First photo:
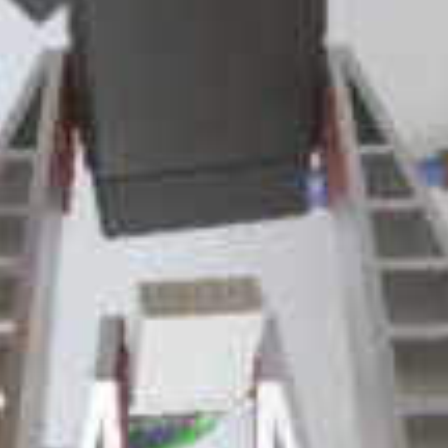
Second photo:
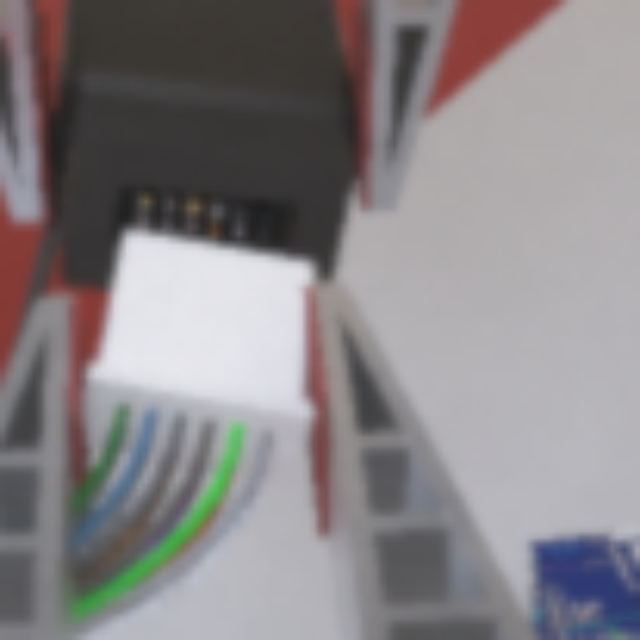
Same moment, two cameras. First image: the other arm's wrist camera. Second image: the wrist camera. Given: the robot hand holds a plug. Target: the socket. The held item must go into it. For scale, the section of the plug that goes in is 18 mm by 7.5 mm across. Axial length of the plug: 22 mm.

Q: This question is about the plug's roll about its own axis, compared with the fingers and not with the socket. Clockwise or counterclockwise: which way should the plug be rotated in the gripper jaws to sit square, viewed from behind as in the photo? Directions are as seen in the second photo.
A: Counterclockwise
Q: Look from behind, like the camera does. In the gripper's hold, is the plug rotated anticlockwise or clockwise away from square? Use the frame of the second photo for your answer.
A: It's rotated clockwise by 11 degrees.
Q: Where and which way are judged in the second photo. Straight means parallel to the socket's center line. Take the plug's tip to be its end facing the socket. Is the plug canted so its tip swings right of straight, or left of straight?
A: Right
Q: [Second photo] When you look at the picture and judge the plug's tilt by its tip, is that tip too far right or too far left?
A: The tip is too far right.
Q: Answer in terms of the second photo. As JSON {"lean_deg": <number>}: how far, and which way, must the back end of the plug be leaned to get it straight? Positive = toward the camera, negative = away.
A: {"lean_deg": 5}
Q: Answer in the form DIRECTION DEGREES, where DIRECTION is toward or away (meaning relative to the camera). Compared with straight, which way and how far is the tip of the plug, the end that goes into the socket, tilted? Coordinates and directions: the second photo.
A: toward 5
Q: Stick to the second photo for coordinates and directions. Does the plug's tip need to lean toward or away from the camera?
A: It needs to lean away from the camera.
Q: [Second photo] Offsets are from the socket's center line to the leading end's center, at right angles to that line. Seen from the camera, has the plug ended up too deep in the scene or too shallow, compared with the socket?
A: Too shallow
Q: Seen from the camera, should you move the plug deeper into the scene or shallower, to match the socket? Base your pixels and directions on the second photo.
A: Deeper
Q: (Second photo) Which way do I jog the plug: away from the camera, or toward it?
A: away
